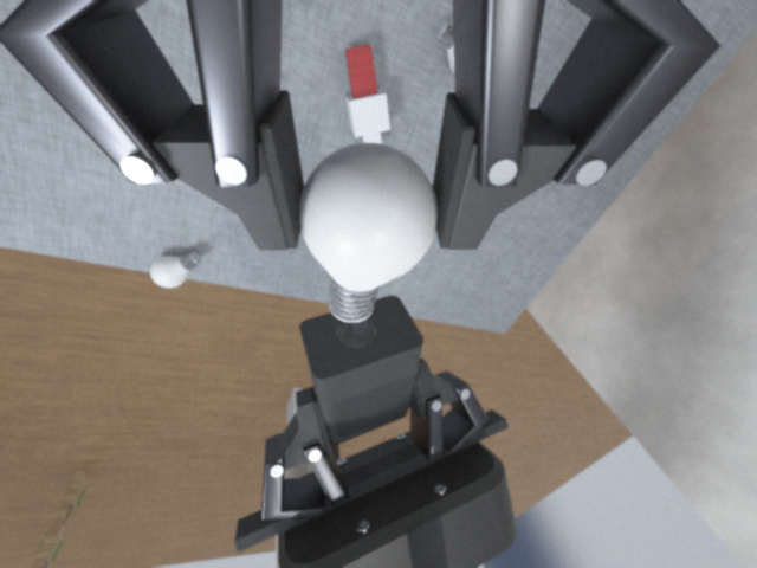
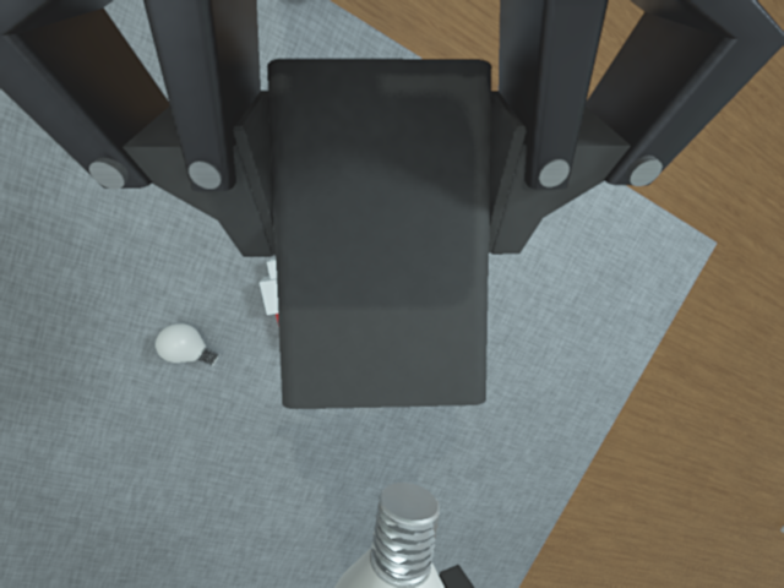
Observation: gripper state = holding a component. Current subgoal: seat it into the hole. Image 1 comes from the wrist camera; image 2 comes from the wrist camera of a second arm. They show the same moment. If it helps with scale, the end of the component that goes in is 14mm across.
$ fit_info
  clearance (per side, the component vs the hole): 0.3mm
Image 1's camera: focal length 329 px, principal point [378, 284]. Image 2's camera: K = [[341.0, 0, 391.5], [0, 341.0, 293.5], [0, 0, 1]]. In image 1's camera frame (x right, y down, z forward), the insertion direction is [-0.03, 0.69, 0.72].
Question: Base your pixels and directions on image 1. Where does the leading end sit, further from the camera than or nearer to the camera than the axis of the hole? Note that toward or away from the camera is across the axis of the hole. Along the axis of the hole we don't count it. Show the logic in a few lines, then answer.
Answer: Image 1: leading end at [350, 305], hole at [355, 331]
Image 2: leading end at [409, 500], hole at [391, 380]
Let g be the gap along the axis, d the offset away from image 1's camera, and s the offset to the right in image 1
s ≈ -1.3 mm
In image 1 it looks 7.7 mm out along the axis: 0.59 g + 0.81 d + 0.01 s = 7.7
In image 2 it looks 25.7 mm out along the axis: 0.94 g - 0.33 d + 0.11 s = 25.7
Solving: g = 24.6 mm, d = -8.4 mm
=> nearer

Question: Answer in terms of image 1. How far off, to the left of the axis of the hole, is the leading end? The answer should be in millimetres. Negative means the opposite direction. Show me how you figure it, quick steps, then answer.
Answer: Leading end at [350, 305], hole at [355, 331]
Gap along the axis ≈ 24.6 mm
Pushed straight in, it lands at [353, 350]
Its miss has a component of 3.5 px to the left
Scale that way ≈ 2.76 px/mm
Offset = 3.5 / 2.76 = 1.3 mm
=> 1.3

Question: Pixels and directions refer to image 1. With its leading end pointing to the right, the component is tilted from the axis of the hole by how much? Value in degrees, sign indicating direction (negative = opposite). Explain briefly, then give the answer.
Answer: Leading end at [350, 305]
30 mm back along its center line: [367, 223]
If it were straight, that would be at [346, 222]
The difference has a component of 20.5 px to the right
At about 4.25 px/mm, that's 20.5 / 4.25 = 4.8 mm
Its back end leans asin(4.8 / 30) = 9° that way, so its leading end points to the left
=> -9
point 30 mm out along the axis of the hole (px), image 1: [353, 273]
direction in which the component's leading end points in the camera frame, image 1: [-0.19, 0.69, 0.70]
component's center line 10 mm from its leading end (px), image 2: [403, 543]
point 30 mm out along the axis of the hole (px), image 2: [392, 499]
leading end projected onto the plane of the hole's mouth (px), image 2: [409, 392]

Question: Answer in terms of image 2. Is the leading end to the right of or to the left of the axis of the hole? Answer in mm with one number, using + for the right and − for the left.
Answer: 4.0

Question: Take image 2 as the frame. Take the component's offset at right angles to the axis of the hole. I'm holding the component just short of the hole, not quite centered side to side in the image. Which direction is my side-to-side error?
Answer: Rightward.
